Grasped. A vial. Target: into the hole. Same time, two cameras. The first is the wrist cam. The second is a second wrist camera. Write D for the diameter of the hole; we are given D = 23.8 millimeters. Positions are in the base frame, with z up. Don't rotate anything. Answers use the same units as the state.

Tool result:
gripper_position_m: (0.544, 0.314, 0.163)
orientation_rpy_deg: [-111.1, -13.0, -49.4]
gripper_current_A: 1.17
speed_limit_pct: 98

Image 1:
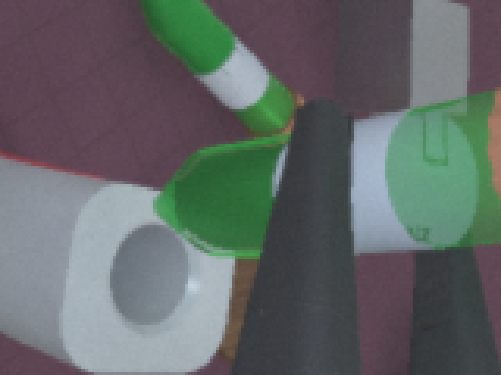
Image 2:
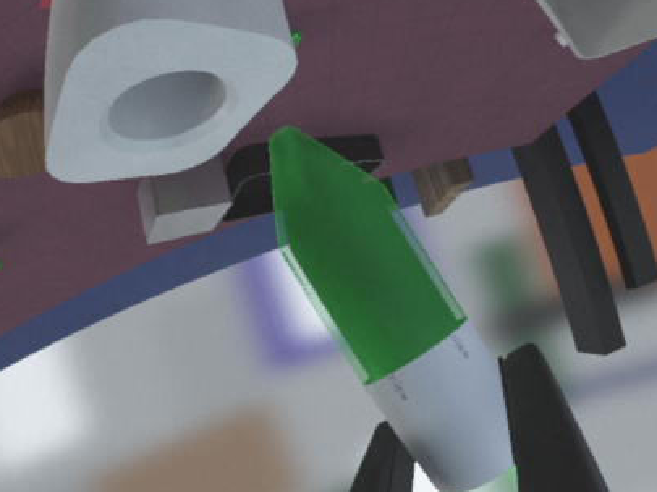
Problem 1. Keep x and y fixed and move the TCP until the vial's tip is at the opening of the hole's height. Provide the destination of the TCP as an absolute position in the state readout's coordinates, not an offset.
(0.544, 0.314, 0.152)

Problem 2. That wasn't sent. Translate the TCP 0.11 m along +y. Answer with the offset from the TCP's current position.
(0.000, 0.110, 0.000)
